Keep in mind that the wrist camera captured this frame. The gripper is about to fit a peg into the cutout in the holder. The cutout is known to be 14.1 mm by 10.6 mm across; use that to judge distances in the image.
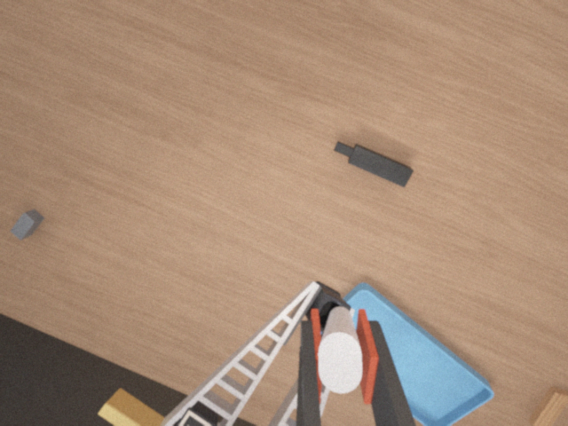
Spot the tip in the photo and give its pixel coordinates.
(340,322)
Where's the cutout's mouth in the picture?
(331,316)
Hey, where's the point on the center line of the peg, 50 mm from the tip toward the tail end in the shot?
(340,341)
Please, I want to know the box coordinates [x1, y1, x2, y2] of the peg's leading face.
[329, 306, 352, 338]
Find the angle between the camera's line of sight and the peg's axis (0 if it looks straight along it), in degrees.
7 degrees
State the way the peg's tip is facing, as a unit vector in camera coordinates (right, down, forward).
[0.15, 0.18, 0.97]
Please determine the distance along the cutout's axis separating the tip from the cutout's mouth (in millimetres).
12.3 mm
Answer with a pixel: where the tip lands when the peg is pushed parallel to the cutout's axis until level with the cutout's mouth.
(334,315)
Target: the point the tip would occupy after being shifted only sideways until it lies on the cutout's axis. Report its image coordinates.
(336,323)
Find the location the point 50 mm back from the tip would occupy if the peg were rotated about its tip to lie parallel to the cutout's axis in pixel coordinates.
(376,365)
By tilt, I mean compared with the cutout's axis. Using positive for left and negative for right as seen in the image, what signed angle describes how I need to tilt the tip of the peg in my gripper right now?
13°
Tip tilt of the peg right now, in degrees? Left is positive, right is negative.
-13°
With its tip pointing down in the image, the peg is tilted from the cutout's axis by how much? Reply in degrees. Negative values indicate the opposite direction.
8
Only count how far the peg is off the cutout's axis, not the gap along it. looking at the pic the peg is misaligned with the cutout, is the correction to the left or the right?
to the left
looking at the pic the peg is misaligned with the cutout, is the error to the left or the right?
to the right
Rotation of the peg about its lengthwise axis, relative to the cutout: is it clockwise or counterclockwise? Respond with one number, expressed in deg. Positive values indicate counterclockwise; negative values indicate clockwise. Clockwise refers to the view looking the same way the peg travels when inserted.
29
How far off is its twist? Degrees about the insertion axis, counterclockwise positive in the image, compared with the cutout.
+29
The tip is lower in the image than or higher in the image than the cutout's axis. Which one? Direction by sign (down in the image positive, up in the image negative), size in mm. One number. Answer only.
-0.3
